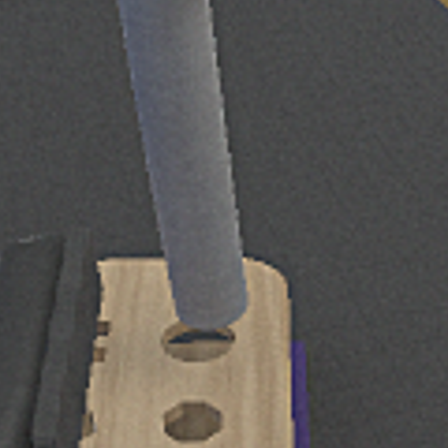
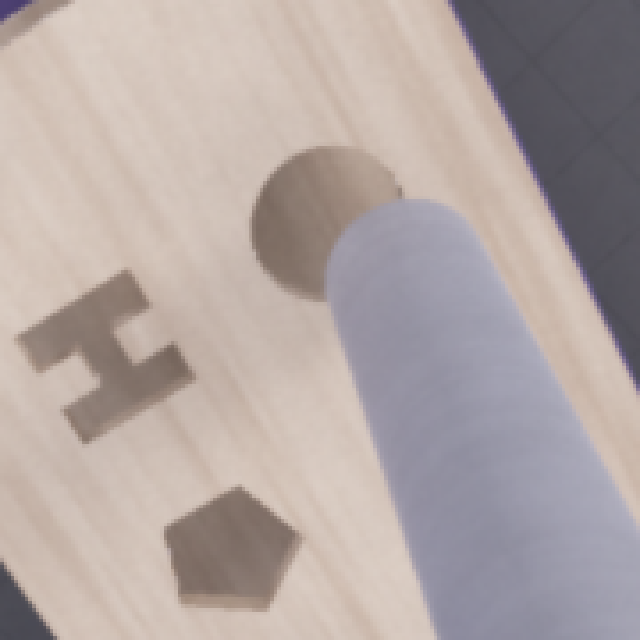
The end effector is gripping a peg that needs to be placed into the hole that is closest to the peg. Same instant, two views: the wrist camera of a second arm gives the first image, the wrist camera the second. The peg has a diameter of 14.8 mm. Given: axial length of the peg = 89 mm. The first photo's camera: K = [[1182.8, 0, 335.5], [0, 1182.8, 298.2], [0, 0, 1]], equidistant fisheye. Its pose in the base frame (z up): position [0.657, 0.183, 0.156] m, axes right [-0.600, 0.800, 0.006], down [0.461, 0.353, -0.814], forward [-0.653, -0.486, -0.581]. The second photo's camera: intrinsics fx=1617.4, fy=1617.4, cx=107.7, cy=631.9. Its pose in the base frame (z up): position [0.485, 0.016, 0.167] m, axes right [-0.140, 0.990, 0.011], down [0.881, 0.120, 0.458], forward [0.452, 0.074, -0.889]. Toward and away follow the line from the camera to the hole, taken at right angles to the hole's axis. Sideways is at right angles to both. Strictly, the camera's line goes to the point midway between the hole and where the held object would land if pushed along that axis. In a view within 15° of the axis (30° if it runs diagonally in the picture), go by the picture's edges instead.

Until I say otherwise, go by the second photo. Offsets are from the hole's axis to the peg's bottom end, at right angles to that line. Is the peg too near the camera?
No
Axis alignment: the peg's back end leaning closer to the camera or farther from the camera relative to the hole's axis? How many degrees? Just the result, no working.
Farther, 7.0°
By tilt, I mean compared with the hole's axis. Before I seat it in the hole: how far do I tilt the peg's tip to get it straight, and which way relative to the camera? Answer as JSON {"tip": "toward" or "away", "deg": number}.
{"tip": "away", "deg": 7.0}
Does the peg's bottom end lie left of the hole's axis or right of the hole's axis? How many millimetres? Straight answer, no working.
Right, 3.6 mm
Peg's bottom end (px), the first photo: [212, 308]
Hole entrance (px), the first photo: [197, 339]
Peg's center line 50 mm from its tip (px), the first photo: [178, 96]
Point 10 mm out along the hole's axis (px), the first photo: [194, 300]
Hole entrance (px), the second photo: [328, 225]
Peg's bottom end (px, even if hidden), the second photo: [402, 271]
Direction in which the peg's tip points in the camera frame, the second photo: [-0.02, -0.58, 0.82]
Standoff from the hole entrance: 11.0 mm
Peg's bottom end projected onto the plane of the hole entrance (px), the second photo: [383, 242]
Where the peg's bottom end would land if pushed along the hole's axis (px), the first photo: [215, 351]
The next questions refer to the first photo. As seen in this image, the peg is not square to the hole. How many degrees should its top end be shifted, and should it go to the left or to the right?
4.2 degrees, to the right
